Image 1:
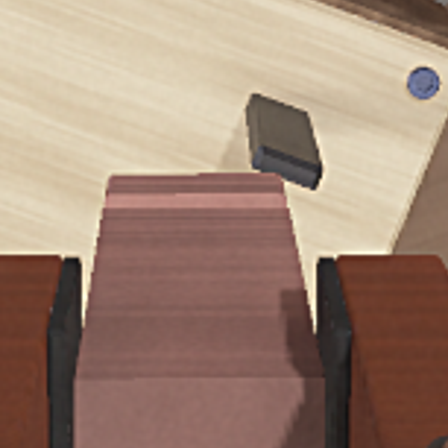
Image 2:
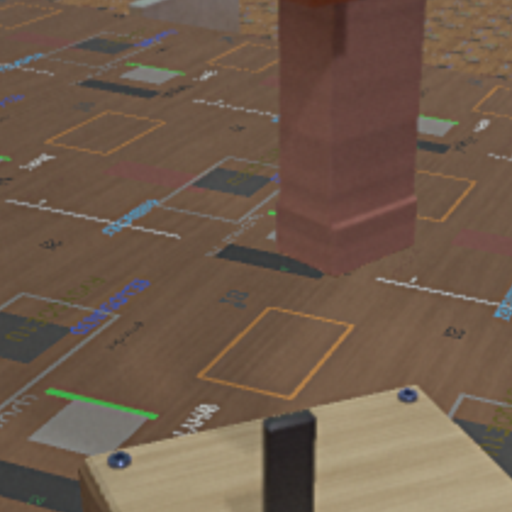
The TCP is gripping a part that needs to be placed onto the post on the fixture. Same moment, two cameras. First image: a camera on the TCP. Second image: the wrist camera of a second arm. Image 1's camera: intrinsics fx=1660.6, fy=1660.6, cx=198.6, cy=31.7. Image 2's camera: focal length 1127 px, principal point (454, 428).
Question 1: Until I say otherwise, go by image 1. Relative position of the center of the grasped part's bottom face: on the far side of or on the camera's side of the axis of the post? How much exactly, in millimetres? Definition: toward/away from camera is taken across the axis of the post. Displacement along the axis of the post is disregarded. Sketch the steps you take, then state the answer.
Image 1: leading end at (195, 232), post at (288, 169)
Image 2: leading end at (346, 247), post at (289, 415)
Let g be the gap along the axis, d the offset away from image 1's camera, and s the offset to the right in image 1
s ≈ -11.7 mm
In image 1 it looks 4.9 mm out along the axis: 0.28 g + 0.96 d + 0.1 s = 4.9
In image 2 it looks 27.5 mm out along the axis: 0.85 g + 0.34 d - 0.41 s = 27.5
Solving: g = 27.4 mm, d = -1.7 mm
=> 1.7 mm to the camera's side

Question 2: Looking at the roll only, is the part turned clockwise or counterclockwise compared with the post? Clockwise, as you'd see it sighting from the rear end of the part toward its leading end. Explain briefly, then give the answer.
Across its leading end, its midline runs from (107, 232) to (282, 232)
Matched to the post, that would run from (113, 203) to (276, 261)
So it's rolled about 20° counterclockwise
=> counterclockwise

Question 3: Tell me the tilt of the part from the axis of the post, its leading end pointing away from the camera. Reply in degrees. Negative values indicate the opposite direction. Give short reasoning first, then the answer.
If it were straight, the part would be seen about 18° from end-on
It's seen about 18° from end-on
Its rear end leans 18 - 18 = 0°
=> 0
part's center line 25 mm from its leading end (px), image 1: (197, 313)
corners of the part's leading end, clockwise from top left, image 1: (107, 172), (283, 172), (282, 290), (108, 291)
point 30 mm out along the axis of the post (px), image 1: (302, 244)
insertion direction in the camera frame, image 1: [0.00, -0.19, 0.98]
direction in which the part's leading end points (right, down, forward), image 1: [-0.01, -0.19, 0.98]
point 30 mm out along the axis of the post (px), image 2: (291, 252)
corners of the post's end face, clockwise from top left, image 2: (265, 417), (308, 408), (313, 414), (270, 423)
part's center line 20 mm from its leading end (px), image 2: (350, 127)
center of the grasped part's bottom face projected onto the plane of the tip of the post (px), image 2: (340, 392)
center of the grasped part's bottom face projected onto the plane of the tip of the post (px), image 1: (195, 165)

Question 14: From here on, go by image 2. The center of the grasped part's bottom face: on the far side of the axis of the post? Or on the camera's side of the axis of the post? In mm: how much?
8.1 mm to the far side
